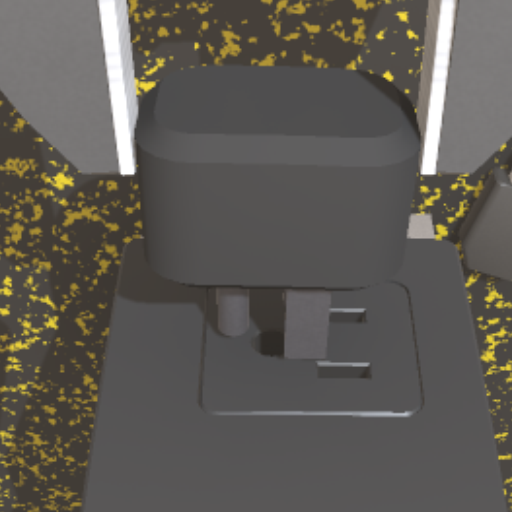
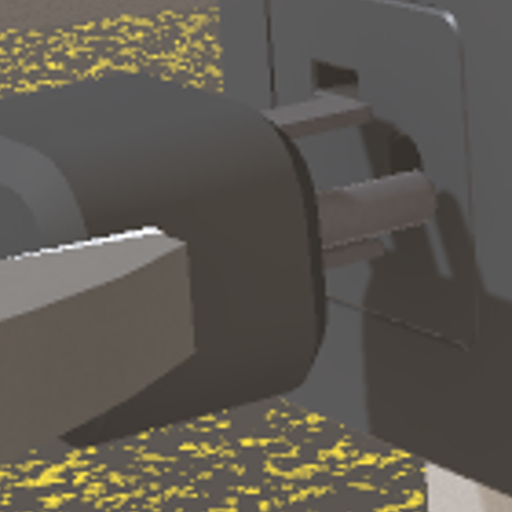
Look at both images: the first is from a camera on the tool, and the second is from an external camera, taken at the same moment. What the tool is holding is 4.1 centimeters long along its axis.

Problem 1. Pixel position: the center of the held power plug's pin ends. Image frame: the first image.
(270, 329)
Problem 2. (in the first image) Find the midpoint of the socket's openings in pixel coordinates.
(309, 341)
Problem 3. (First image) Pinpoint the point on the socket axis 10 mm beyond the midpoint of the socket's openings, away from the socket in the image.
(311, 294)
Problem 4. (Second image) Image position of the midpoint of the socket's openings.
(368, 156)
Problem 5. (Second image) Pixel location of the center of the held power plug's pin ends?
(391, 183)
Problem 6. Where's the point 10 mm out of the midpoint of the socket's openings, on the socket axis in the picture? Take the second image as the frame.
(275, 176)
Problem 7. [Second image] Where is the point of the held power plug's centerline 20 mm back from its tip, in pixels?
(197, 230)
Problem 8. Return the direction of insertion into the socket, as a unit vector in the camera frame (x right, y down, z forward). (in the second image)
[0.81, -0.17, 0.56]
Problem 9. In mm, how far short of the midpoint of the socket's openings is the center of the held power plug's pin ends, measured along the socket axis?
1.5 mm
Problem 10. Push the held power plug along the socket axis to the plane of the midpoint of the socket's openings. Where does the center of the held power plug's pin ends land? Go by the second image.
(405, 181)
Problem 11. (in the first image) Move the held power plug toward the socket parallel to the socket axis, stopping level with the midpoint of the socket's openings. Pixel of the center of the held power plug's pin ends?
(271, 335)
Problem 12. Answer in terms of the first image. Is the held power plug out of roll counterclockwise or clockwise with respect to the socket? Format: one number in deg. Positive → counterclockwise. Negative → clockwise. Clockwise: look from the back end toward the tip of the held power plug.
0.0
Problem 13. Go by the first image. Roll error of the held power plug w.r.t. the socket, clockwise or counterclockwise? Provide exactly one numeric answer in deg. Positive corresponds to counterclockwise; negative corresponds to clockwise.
0.0
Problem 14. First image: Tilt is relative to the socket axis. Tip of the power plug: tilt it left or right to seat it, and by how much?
Right by 1.6°
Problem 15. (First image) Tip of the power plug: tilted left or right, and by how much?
Left by 1.6°
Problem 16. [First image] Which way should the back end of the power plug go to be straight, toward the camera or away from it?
Toward the camera, by 1.6°.
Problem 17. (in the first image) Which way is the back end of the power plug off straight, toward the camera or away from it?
Away from the camera, by 1.6°.
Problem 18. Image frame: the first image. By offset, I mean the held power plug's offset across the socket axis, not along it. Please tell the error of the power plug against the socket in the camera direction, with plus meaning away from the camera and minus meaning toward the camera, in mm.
+1.2 mm
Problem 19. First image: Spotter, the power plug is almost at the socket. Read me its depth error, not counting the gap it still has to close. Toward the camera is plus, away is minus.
-1.2 mm
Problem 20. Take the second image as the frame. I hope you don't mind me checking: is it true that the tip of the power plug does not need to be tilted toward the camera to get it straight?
Yes
